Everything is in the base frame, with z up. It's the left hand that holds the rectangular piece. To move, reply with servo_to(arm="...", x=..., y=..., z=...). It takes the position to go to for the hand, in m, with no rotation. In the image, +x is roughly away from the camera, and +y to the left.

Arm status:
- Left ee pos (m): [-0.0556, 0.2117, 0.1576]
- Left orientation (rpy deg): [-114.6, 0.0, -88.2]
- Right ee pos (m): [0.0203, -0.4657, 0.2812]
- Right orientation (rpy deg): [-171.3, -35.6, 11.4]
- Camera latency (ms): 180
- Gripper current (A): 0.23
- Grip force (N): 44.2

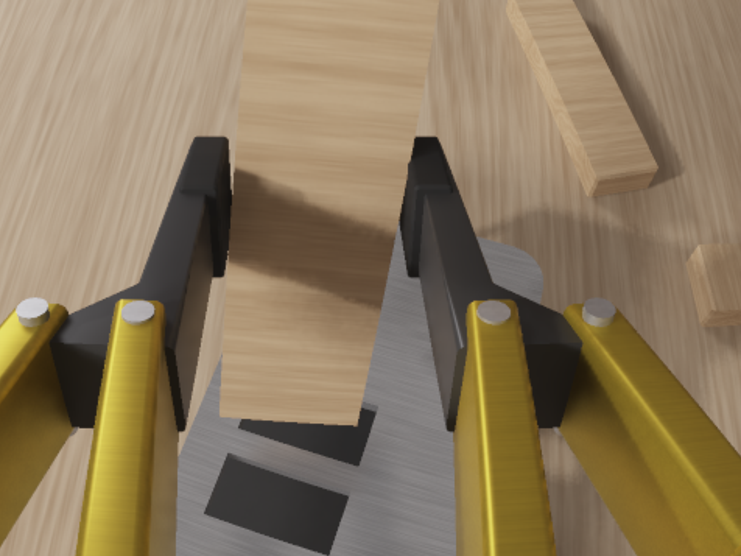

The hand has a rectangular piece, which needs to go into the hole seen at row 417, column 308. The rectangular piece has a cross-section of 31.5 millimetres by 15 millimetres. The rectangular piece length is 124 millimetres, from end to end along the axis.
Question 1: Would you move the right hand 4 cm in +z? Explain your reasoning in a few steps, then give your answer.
Now at [0.0203, -0.4657, 0.2812]
Move by [0.0000, 0.0000, 0.0400]
x: 0.0203 + 0.0000 = 0.0203
y: -0.4657 + 0.0000 = -0.4657
z: 0.2812 + 0.0400 = 0.3212
=> servo_to(arm="right", x=0.0203, y=-0.4657, z=0.3212)

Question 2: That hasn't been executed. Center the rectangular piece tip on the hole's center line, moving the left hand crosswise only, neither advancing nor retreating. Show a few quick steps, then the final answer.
Now at [-0.0556, 0.2117, 0.1576]
Move by [0.0090, -0.0042, 0.0000]
x: -0.0556 + 0.0090 = -0.0466
y: 0.2117 - 0.0042 = 0.2075
z: 0.1576 + 0.0000 = 0.1576
=> servo_to(arm="left", x=-0.0466, y=0.2075, z=0.1576)
